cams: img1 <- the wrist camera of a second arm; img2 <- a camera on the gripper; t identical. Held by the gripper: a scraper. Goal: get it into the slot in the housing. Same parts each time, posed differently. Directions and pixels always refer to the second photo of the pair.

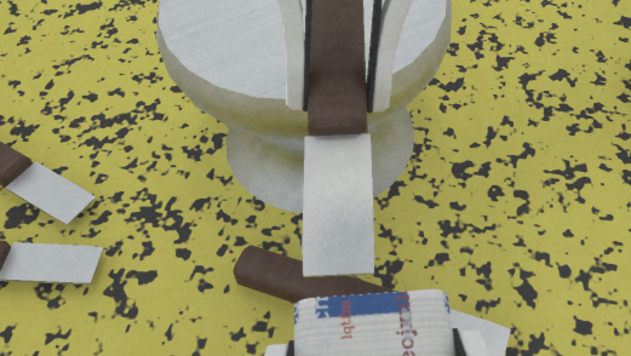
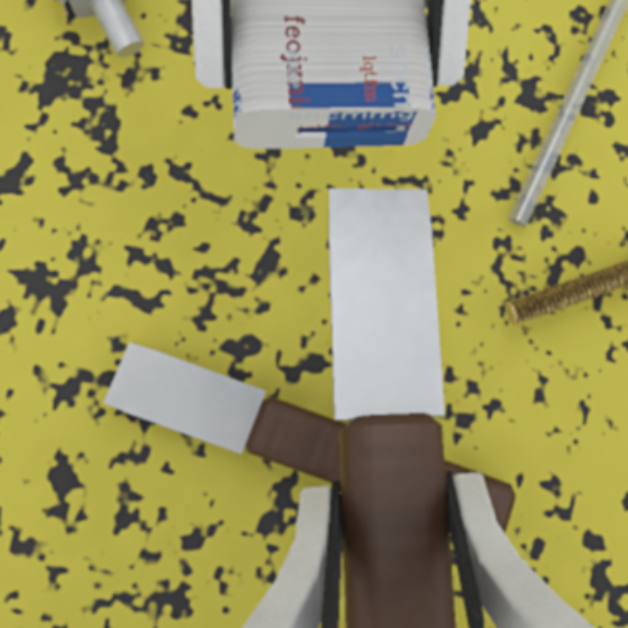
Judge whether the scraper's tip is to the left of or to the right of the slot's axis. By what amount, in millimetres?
right, 3.9 mm
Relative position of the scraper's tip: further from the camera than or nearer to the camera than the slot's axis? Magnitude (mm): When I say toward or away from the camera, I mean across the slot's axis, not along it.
further, 3.2 mm
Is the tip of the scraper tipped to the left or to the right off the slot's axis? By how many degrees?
right, 1°

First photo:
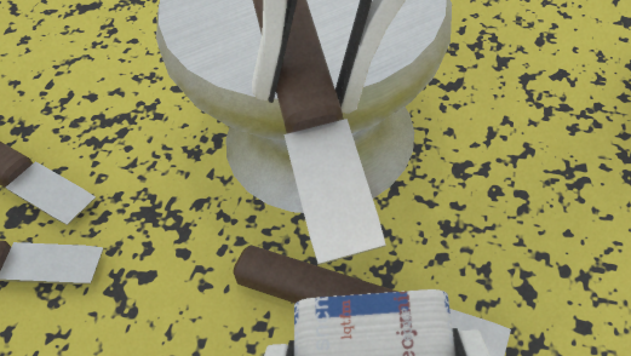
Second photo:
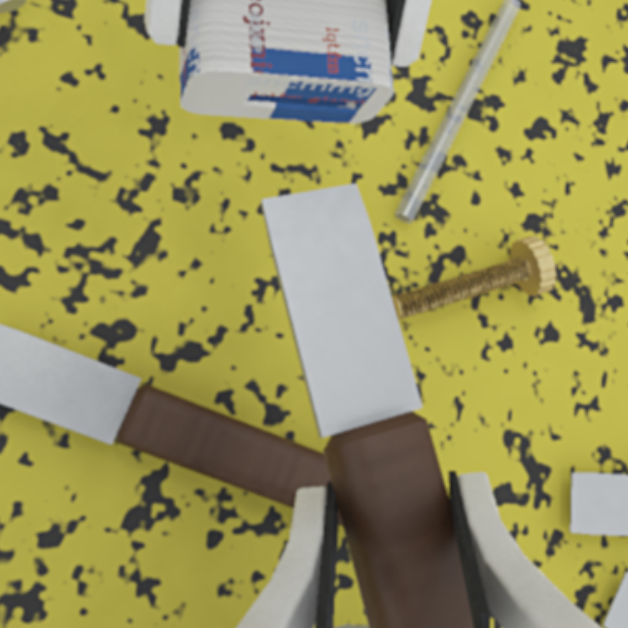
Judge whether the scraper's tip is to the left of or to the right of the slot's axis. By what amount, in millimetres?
left, 0.1 mm
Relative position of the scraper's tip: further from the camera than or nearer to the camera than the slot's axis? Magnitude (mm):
further, 2.5 mm
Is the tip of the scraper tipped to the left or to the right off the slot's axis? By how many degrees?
left, 11°

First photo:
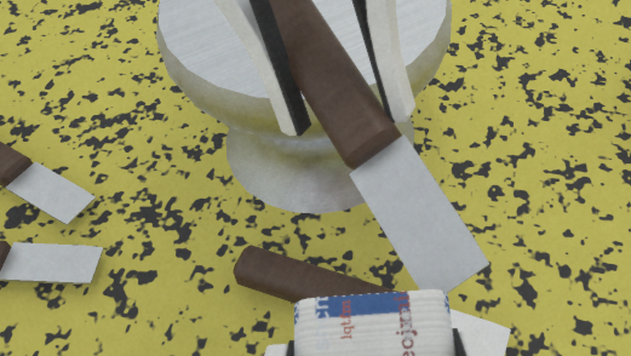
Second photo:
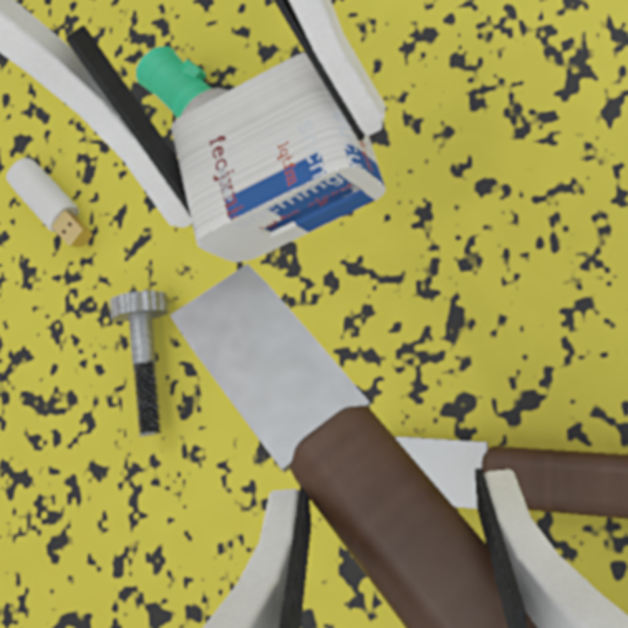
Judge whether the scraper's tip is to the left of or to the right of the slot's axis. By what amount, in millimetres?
left, 22.7 mm
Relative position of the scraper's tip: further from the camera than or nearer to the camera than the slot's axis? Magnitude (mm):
further, 12.1 mm
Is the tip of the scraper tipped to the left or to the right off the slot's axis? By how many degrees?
left, 21°

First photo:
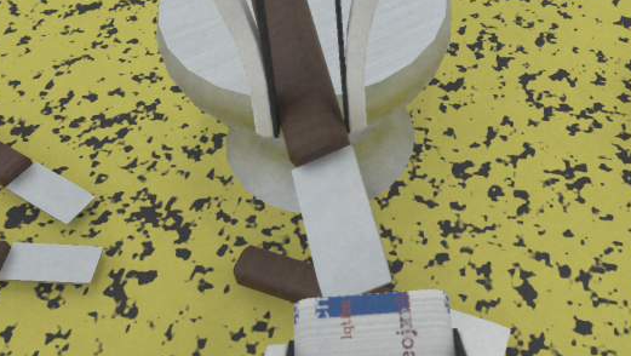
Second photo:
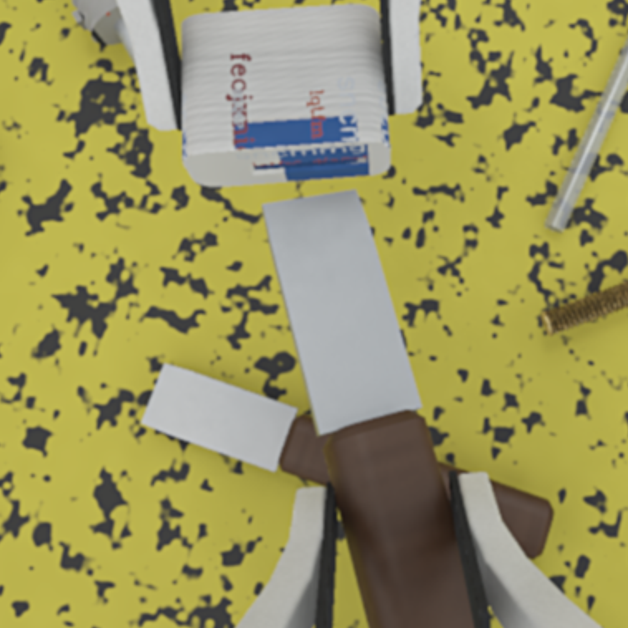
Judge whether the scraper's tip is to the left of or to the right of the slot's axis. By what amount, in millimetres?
left, 0.4 mm
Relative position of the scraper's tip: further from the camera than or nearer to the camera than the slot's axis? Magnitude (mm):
further, 2.5 mm
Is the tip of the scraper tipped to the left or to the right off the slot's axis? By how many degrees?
left, 11°

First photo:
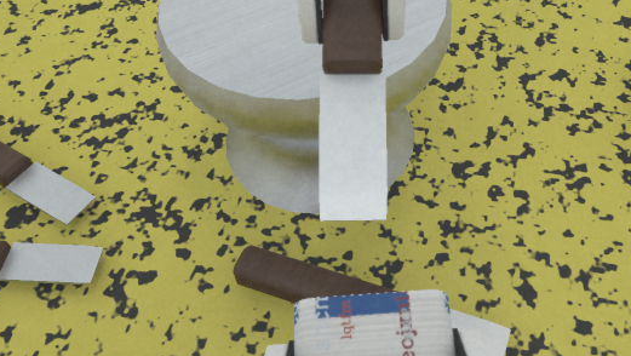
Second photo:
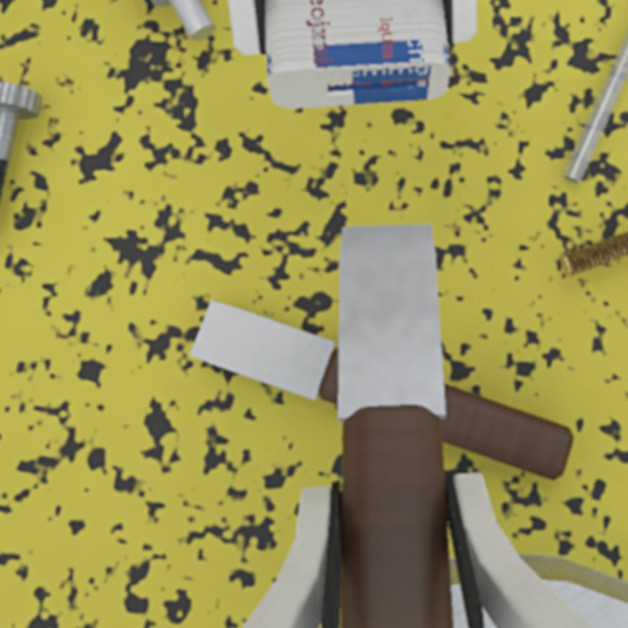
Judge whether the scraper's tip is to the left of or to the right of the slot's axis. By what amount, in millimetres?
left, 0.2 mm
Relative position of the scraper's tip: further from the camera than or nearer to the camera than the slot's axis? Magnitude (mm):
further, 6.2 mm
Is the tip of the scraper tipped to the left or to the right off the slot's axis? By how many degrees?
right, 2°

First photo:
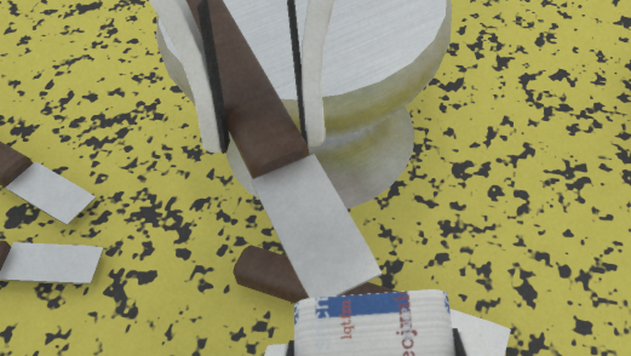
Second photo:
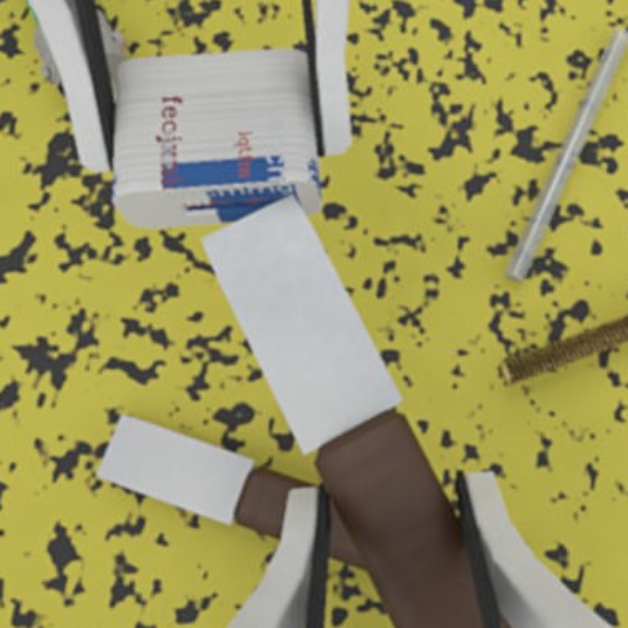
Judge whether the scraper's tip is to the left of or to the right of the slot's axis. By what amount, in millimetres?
right, 1.1 mm
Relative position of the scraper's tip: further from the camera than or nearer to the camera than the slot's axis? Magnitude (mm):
nearer, 4.6 mm
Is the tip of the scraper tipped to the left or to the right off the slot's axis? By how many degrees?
left, 24°
